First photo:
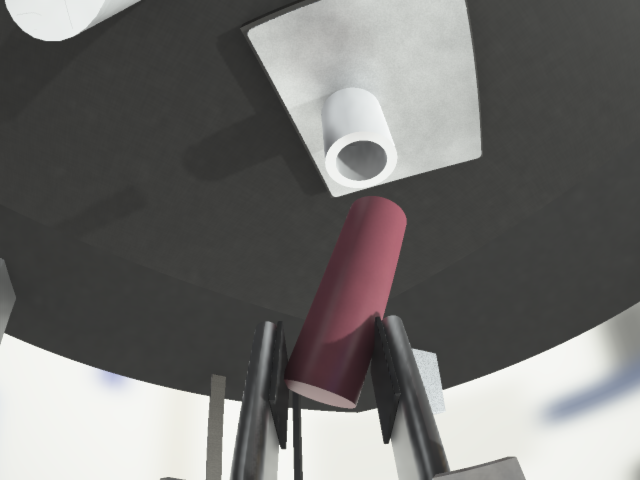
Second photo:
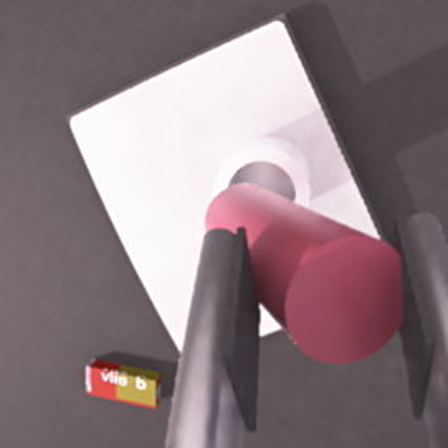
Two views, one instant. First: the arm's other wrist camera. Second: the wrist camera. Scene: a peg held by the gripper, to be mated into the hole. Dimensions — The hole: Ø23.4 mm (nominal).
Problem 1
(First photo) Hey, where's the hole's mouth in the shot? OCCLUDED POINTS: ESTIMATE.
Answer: (361, 161)
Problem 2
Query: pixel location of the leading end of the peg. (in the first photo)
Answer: (377, 217)
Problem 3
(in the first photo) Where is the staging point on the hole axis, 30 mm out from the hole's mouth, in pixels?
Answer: (371, 210)
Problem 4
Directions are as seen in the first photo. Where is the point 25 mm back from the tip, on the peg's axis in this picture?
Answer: (360, 271)
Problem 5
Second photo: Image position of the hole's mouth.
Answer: (261, 194)
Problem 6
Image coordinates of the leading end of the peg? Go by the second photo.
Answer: (243, 222)
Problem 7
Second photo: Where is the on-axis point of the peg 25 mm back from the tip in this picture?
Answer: (270, 243)
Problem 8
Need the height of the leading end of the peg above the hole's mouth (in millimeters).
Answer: 35.0 mm
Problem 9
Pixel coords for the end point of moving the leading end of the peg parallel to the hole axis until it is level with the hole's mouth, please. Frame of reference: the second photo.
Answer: (256, 198)
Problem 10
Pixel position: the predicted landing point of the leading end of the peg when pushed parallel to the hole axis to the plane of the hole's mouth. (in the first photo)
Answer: (365, 159)
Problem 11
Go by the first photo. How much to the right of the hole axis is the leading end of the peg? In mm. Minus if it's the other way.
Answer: 1.9
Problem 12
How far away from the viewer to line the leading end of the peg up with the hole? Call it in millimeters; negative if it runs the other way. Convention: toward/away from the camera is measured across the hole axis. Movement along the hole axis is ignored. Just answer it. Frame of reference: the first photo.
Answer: 0.8
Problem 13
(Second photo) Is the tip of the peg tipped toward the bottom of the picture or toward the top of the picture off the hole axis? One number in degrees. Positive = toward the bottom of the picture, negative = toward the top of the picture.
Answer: 2
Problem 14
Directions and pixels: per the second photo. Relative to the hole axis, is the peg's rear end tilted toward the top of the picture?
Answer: yes
